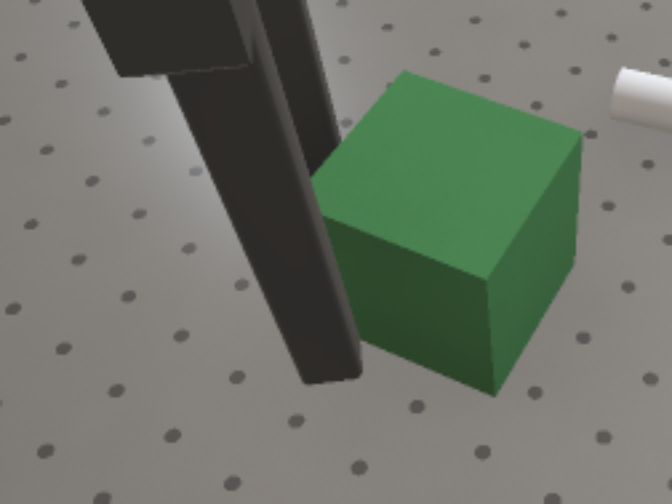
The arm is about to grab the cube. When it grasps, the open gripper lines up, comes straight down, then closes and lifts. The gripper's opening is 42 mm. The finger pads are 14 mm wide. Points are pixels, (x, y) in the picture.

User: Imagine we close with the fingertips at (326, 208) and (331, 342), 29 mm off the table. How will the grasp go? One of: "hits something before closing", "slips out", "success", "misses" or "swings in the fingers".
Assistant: slips out
